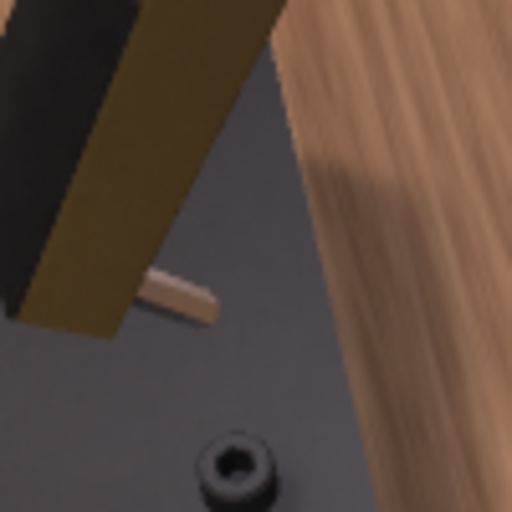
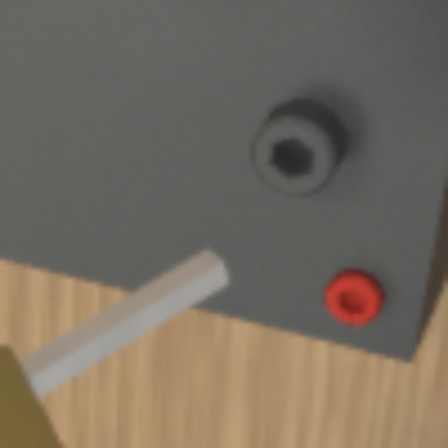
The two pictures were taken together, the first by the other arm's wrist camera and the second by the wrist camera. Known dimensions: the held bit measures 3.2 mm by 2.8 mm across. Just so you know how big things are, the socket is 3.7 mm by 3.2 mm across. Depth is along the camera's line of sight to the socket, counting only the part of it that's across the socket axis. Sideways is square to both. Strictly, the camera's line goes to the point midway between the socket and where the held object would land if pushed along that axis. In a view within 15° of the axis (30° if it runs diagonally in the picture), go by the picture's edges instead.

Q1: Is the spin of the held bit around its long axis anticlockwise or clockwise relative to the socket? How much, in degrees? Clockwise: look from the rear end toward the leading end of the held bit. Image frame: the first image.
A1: Hard to tell from this view: somewhere between 9° anticlockwise and 38° anticlockwise. I'd look again from closer, or from another side.
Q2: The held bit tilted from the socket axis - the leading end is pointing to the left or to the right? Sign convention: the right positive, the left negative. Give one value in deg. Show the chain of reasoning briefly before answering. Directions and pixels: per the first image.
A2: Leading end at (204, 310)
10 mm back along its center line: (131, 283)
If it were straight, that would be at (188, 234)
The difference has a component of 65.9 px to the left
At about 12.79 px/mm, that's 65.9 / 12.79 = 5.2 mm
Its rear end leans asin(5.2 / 10) = 31° that way, so its leading end points to the right
So: 31
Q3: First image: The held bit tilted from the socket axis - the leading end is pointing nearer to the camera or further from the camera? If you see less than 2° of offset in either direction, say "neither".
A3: further
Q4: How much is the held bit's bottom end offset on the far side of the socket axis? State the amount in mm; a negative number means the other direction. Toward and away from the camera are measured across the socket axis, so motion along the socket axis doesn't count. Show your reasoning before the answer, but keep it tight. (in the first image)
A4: The first image: leading end at (204, 310), socket at (235, 464)
The second image: leading end at (216, 267), socket at (291, 159)
Let g be the gap along the axis, d the offset away from the first image's camera, and s the offset to the right in the first image
s ≈ 0.1 mm
In the first image it looks 12.4 mm out along the axis: 0.54 g + 0.84 d = 12.4
In the second image it looks 9.1 mm out along the axis: 0.51 g - 0.8 d - 0.32 s = 9.1
Solving: g = 20.4 mm, d = 1.6 mm
So: 1.6
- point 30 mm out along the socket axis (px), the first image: (191, 255)
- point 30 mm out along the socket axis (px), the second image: (168, 354)
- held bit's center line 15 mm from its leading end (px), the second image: (45, 369)
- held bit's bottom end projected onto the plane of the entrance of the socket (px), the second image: (296, 142)
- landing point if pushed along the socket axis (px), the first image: (233, 449)
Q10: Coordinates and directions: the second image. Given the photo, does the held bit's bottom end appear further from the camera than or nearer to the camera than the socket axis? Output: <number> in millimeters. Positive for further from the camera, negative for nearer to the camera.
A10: -1.5
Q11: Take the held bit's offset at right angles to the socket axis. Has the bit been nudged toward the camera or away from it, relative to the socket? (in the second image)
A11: Toward it
